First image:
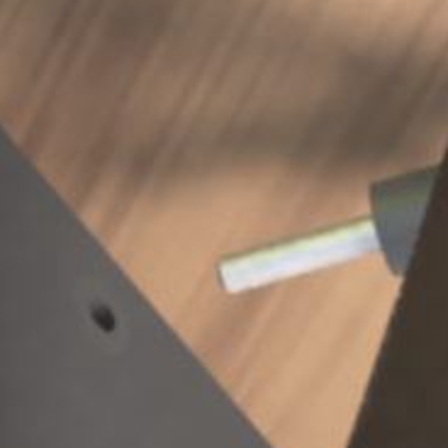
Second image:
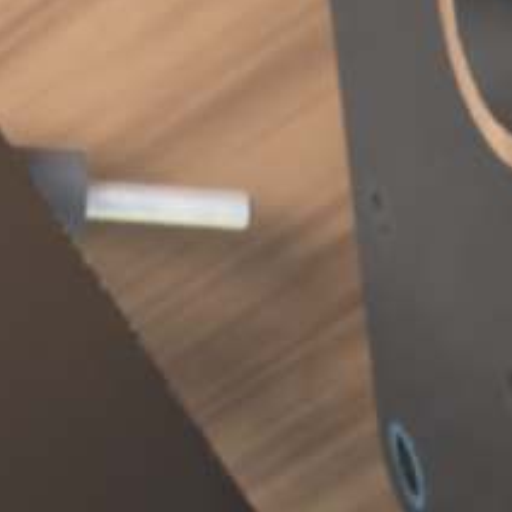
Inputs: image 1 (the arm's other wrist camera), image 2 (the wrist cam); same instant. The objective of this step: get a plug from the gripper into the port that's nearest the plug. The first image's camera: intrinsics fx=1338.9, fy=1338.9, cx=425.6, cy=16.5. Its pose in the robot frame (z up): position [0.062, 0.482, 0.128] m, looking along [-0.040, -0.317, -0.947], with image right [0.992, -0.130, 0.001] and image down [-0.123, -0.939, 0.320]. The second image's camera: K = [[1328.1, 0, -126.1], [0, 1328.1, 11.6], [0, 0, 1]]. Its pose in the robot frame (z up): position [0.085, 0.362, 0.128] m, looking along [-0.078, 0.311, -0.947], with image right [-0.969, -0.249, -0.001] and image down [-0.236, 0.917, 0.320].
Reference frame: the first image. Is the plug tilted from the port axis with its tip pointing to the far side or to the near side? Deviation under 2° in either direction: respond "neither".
near side

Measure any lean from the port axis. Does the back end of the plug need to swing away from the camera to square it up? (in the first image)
No

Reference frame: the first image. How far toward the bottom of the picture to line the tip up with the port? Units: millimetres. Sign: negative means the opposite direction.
-3

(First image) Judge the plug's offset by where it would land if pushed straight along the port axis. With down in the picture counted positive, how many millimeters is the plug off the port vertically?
3 mm

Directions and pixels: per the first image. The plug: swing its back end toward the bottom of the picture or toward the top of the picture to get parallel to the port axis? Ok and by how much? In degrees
16° up

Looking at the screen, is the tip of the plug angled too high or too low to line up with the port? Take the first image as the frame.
Too high

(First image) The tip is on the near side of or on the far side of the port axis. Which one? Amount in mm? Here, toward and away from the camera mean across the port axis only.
1 mm to the far side

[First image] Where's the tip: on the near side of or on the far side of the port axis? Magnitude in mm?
1 mm to the far side
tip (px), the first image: [221, 275]
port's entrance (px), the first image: [101, 314]
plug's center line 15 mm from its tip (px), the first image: [356, 237]
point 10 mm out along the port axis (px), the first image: [176, 267]
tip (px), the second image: [248, 210]
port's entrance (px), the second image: [380, 214]
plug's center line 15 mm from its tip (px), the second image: [106, 200]
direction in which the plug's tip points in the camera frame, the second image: [1.00, 0.07, 0.03]
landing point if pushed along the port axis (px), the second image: [377, 185]
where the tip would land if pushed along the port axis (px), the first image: [121, 338]

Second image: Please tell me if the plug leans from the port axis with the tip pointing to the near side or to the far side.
far side

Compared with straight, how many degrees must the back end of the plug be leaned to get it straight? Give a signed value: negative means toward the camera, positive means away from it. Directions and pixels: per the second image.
+9°
